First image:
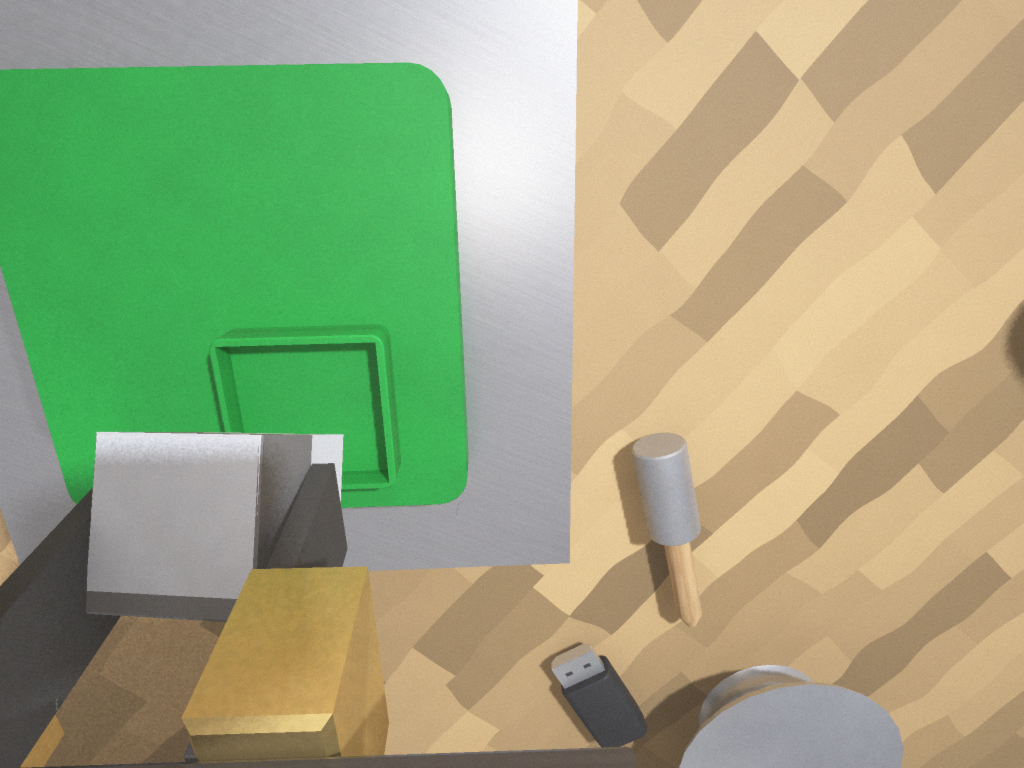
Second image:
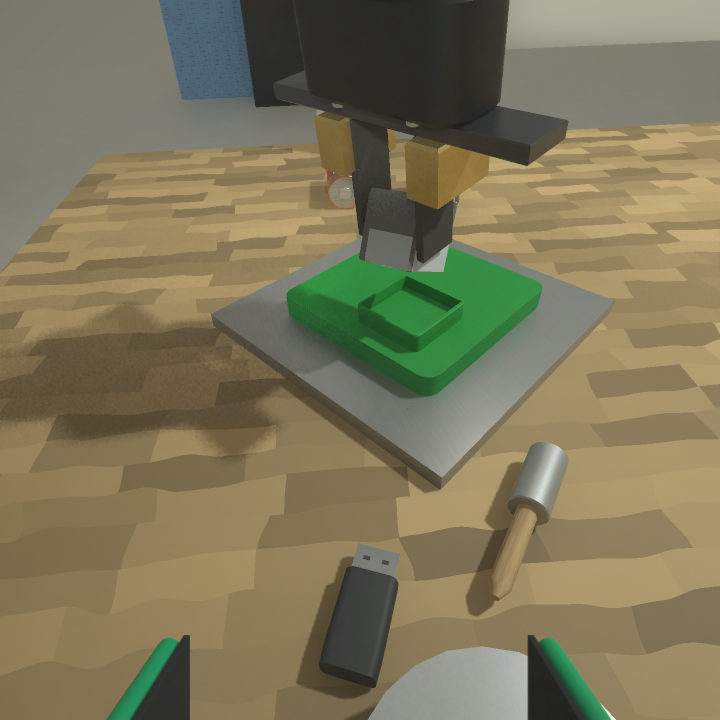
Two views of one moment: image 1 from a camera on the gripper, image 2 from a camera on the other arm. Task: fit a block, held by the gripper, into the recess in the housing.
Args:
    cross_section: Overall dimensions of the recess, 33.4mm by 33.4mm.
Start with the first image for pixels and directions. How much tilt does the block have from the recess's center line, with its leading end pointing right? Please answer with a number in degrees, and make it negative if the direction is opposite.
9
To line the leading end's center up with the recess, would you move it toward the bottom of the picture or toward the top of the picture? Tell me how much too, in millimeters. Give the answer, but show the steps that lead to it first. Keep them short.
Leading end at (275, 502), recess at (306, 418)
Gap along the axis ≈ 22.5 mm
Pushed straight in, it lands at (308, 450)
Its miss has a component of 32.4 px toward the bottom of the picture
Scale that way ≈ 4.16 px/mm
Offset = 32.4 / 4.16 = 7.8 mm
Final answer: Up, 7.8 mm
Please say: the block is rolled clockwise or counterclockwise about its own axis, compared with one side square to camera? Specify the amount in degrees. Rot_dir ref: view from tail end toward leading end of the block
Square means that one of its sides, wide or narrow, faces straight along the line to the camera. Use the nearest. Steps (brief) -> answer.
Across its leading end, its midline runs from (272, 570) to (278, 435)
Square to the camera, that would run from (287, 569) to (264, 437)
So it's rolled about 13° clockwise
Final answer: Clockwise, 13°
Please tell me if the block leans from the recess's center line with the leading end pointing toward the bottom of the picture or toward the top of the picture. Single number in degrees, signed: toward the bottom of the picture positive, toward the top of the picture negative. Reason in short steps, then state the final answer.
Leading end at (275, 502)
20 mm back along its center line: (211, 516)
If it were straight, that would be at (234, 567)
The difference has a component of 45.1 px toward the top of the picture
At about 5.51 px/mm, that's 45.1 / 5.51 = 8.2 mm
Its tail end leans asin(8.2 / 20) = 24° that way, so its leading end points toward the bottom of the picture
Final answer: 24
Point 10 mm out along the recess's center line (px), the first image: (292, 437)
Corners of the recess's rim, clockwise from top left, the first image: (214, 346), (375, 342), (389, 483), (241, 488)
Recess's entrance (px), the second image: (411, 302)
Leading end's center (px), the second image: (401, 266)
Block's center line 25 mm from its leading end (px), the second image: (412, 205)
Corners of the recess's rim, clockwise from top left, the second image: (360, 304), (406, 275), (461, 301), (416, 334)
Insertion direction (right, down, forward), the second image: [0.02, 0.76, 0.65]
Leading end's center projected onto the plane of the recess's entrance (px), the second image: (399, 309)
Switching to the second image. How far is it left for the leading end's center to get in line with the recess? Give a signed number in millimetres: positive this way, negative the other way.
-5.2
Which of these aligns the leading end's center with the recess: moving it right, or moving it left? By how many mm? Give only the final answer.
Right, 5.2 mm
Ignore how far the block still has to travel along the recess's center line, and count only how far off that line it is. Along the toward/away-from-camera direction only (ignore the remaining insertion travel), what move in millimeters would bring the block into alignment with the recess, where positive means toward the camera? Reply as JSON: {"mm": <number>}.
{"mm": -5.8}
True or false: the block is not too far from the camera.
True
